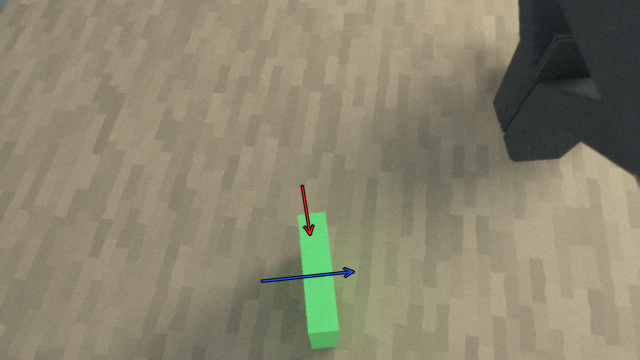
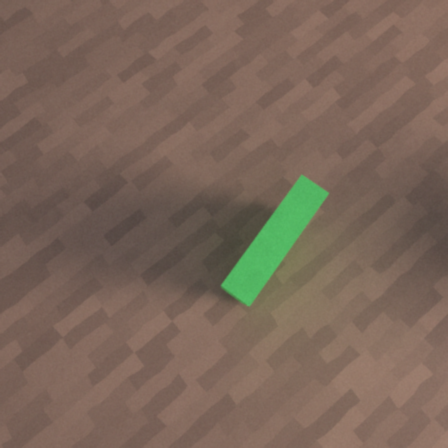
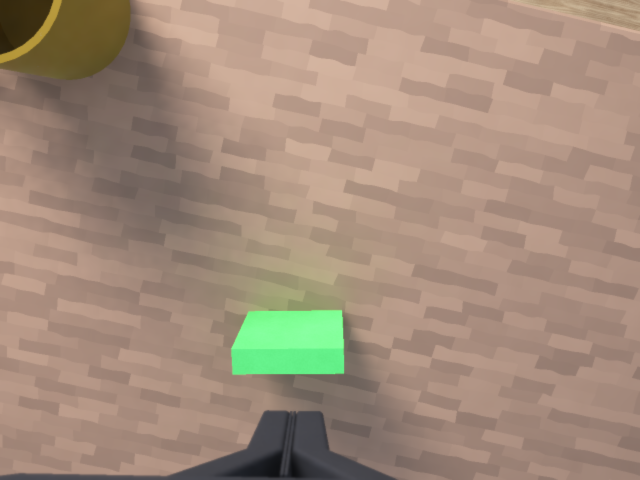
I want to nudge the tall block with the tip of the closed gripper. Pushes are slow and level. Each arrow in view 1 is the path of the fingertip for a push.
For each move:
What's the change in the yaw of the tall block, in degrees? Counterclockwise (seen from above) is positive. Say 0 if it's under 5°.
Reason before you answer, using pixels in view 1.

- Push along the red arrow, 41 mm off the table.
Center of mass: (318, 284)
Path: (302, 186) to (310, 234)
The line of the push goes through the center of mass.
That leaves almost no lever to turn it.
Answer: 0
